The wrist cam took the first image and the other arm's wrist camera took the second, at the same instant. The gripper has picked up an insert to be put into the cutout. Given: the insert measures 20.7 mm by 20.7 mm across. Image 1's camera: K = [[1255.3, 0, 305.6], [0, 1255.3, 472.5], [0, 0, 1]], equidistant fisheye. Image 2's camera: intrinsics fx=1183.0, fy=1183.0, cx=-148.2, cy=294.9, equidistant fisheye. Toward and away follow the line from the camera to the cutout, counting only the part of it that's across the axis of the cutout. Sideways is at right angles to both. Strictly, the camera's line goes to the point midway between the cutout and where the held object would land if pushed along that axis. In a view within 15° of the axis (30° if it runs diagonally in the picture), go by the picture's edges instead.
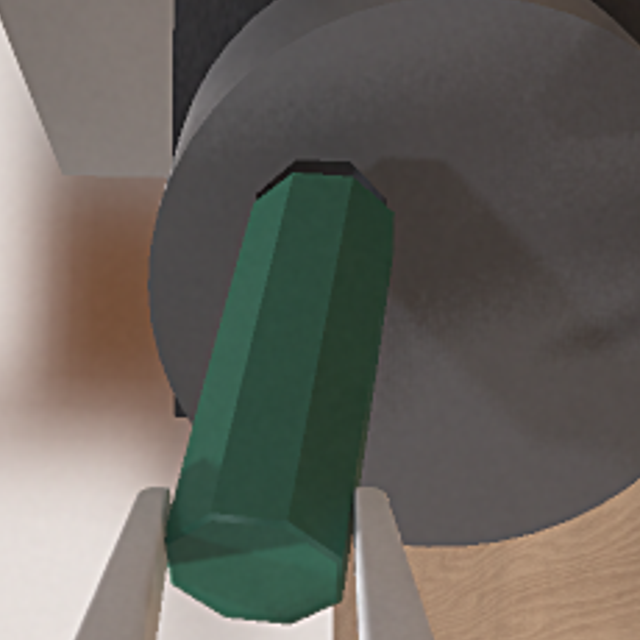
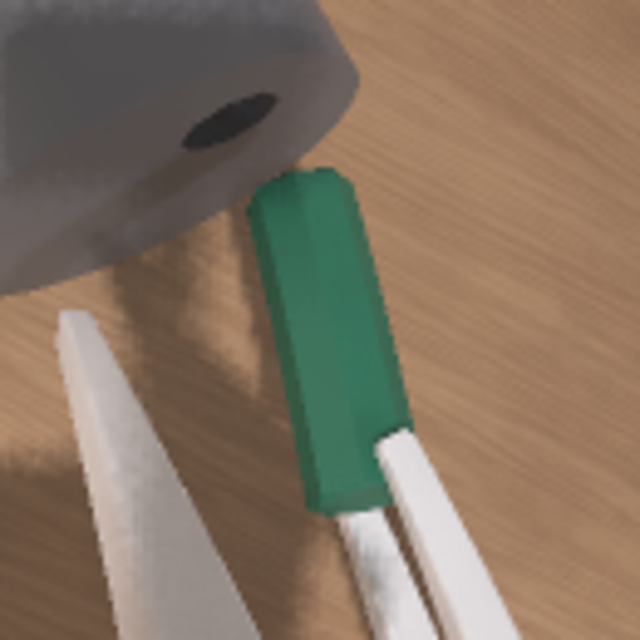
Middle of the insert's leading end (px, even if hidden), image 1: [324, 227]
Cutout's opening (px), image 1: [320, 221]
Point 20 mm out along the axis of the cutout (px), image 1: [321, 270]
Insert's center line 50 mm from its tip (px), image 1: [270, 489]
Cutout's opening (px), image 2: [230, 122]
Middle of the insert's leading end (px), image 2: [298, 194]
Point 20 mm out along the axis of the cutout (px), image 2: [275, 209]
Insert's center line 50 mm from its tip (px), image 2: [353, 432]
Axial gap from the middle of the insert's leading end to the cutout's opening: 18.9 mm
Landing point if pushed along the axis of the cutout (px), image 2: [256, 113]
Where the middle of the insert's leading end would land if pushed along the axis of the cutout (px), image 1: [323, 184]
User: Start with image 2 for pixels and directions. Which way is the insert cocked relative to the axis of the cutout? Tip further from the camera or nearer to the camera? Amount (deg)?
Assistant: Further, 16°
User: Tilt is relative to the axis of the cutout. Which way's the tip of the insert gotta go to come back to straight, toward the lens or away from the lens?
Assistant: Toward
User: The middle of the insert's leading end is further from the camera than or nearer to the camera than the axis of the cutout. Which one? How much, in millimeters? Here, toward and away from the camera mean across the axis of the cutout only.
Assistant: Further, 3.4 mm
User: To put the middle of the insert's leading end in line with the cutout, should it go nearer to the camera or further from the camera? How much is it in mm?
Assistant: Nearer, 3.4 mm
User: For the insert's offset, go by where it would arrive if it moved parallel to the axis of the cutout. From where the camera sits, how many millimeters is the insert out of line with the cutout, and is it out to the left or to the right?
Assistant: 5.6 mm, to the right
